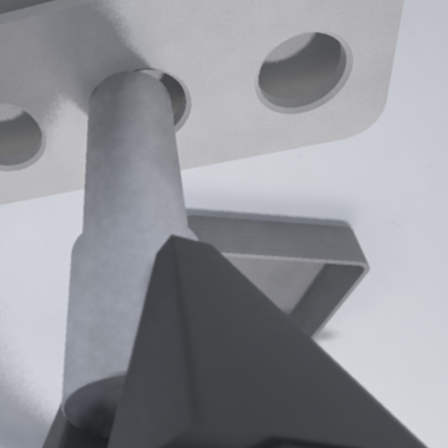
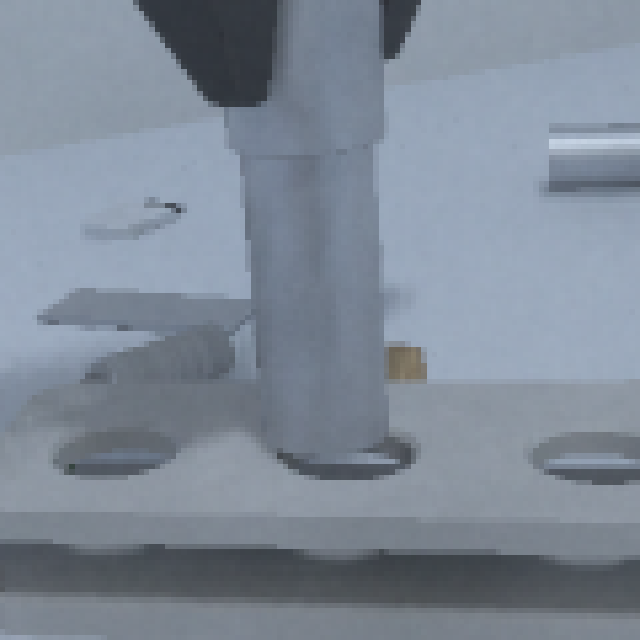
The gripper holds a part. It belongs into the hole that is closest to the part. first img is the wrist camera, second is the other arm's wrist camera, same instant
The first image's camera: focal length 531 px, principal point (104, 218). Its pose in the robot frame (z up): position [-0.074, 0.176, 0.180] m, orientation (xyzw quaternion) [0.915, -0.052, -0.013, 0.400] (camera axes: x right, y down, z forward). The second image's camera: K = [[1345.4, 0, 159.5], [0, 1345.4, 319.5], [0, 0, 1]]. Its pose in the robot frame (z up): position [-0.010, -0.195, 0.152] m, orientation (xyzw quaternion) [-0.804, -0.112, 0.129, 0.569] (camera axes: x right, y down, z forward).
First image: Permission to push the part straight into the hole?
Not yet. Move the part 5.4 mm right and 3.1 mm away from the camera. Then push it straight in.
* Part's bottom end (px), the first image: (129, 107)
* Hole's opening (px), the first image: (145, 108)
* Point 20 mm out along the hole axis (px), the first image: (150, 145)
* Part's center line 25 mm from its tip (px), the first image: (131, 155)
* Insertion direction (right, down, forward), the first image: [-0.02, -0.73, 0.68]
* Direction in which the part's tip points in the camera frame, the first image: [0.01, -0.73, 0.69]
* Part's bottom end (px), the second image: (326, 431)
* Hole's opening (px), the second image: (348, 449)
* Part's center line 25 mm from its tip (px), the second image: (318, 323)
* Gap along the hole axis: 2.7 mm
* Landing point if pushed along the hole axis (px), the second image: (326, 442)
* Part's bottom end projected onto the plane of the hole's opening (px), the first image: (129, 102)
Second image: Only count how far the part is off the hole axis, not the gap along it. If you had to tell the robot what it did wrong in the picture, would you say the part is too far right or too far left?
I'd say it's too far left.
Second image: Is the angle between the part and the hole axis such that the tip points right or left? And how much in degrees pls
1.2° right
